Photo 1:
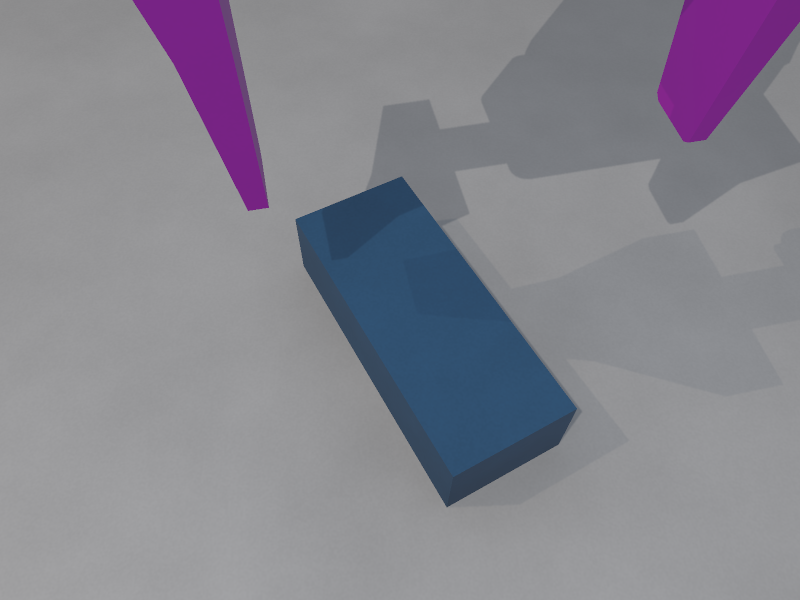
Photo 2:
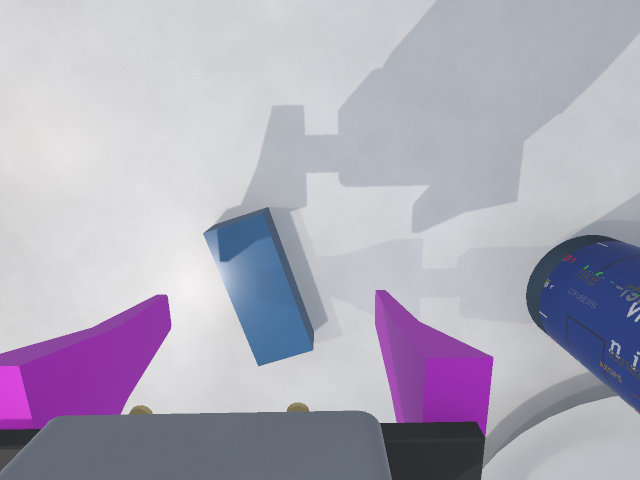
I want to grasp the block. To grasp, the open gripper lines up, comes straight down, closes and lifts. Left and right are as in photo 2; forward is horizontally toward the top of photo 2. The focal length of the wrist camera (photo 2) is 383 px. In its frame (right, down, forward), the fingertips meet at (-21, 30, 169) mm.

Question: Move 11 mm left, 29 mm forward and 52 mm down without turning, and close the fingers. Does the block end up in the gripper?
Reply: Yes

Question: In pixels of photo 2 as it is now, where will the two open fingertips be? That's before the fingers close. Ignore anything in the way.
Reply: (179, 221) and (343, 217)

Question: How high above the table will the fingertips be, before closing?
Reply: 12 mm

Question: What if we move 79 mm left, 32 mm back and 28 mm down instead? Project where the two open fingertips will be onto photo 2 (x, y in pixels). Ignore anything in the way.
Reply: (48, 342) and (217, 339)

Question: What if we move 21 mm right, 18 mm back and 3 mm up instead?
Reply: (217, 351) and (422, 347)
